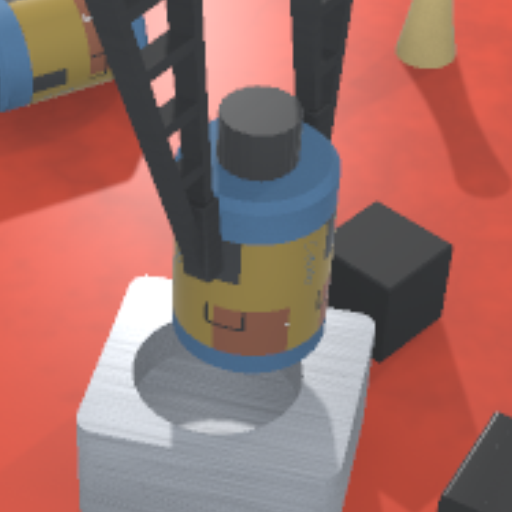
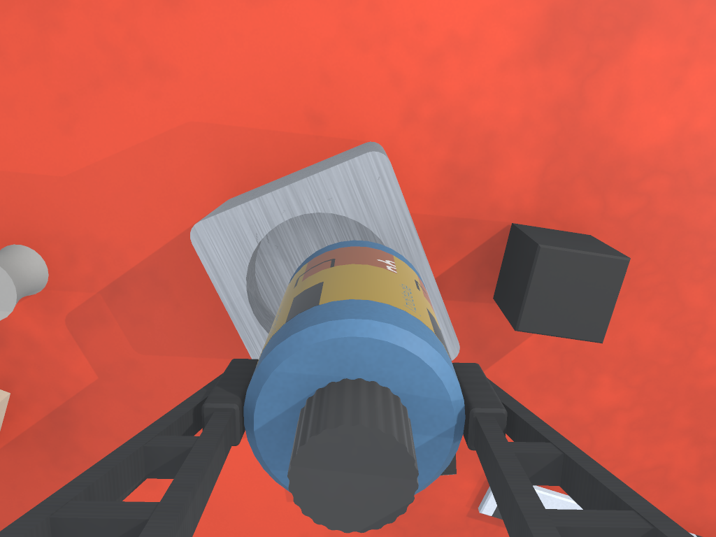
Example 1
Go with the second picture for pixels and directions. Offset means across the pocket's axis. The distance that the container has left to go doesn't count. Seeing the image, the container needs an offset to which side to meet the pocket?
The left

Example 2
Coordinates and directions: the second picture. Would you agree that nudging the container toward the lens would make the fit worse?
No

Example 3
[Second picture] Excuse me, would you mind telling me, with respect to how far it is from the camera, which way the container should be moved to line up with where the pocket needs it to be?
Nearer the camera

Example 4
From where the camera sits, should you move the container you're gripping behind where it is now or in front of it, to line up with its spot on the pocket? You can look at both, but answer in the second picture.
In front
